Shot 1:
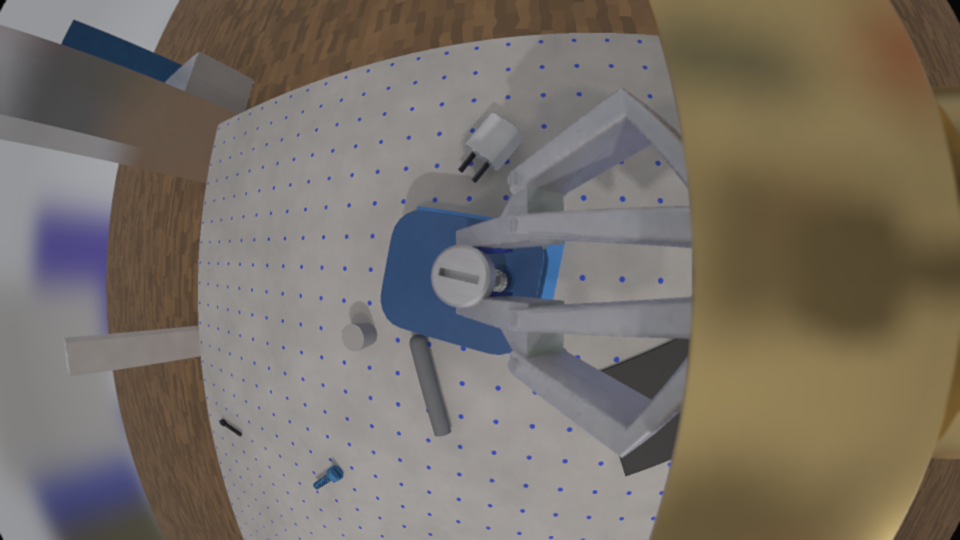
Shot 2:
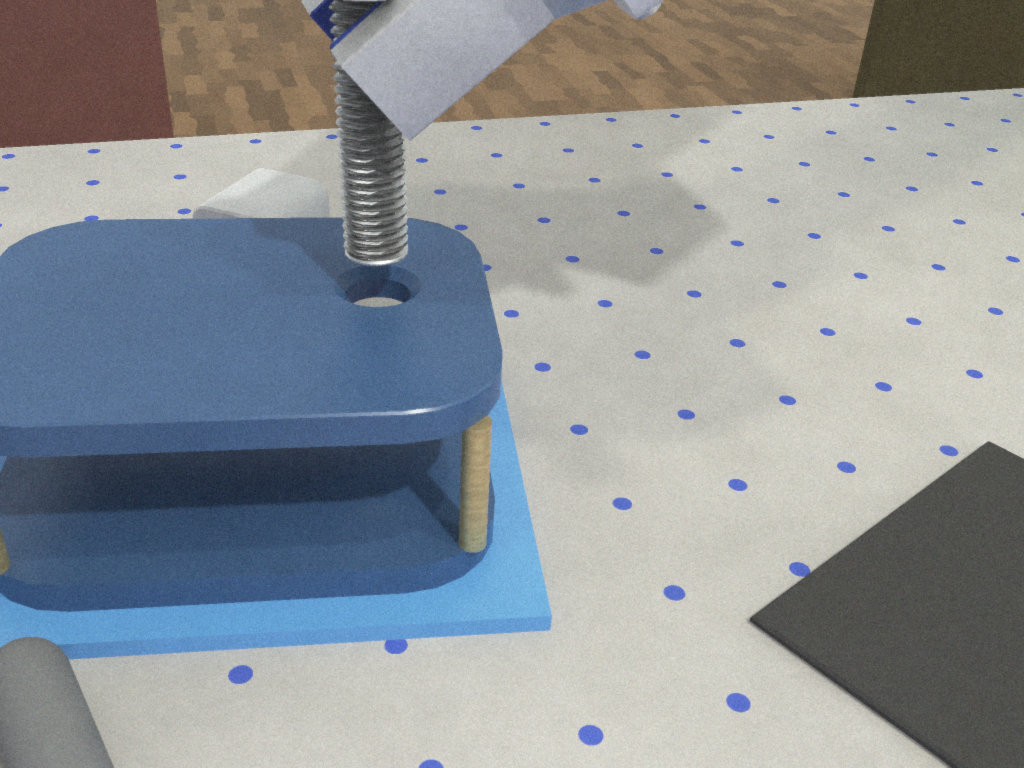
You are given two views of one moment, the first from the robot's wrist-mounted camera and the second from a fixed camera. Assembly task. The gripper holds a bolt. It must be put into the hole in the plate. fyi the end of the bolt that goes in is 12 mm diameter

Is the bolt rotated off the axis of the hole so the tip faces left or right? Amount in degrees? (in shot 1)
1° right
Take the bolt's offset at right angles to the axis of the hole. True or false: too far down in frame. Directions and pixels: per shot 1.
True
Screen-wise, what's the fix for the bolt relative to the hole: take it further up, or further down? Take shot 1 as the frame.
Take it further up on the screen.
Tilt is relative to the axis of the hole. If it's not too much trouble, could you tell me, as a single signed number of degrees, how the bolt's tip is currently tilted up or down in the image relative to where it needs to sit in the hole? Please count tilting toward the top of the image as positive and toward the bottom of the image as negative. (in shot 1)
-2°
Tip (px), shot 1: [496, 281]
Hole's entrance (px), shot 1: [500, 279]
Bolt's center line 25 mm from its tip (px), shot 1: [483, 279]
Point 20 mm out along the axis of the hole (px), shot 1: [491, 279]
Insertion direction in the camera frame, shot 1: [0.28, 0.02, 0.96]
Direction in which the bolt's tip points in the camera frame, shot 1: [0.29, 0.06, 0.95]
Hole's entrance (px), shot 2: [377, 285]
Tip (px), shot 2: [376, 253]
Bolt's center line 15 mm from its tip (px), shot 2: [373, 176]
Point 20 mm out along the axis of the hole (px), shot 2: [375, 186]
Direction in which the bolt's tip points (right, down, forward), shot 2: [-0.03, 0.85, 0.53]
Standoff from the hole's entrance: 7.1 mm
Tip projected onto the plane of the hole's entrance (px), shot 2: [377, 287]
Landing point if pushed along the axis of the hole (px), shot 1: [499, 281]
